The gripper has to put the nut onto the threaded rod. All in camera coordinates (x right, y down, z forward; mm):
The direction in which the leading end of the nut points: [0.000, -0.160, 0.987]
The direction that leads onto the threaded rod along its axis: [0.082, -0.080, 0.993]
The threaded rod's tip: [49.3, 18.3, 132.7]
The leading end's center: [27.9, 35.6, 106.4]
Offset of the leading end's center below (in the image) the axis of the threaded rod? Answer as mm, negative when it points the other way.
+15.2

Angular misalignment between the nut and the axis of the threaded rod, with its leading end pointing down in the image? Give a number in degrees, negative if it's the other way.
-4.6

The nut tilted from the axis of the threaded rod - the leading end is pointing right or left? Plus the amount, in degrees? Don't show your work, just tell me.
Left, 4.7 degrees

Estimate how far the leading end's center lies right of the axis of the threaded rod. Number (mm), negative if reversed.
-19.1
